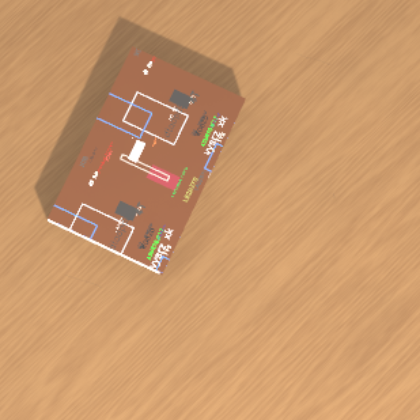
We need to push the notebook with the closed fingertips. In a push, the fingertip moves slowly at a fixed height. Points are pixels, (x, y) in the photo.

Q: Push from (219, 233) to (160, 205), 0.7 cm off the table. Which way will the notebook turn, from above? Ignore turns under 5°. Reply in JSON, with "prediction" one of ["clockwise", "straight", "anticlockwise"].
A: {"prediction": "clockwise"}
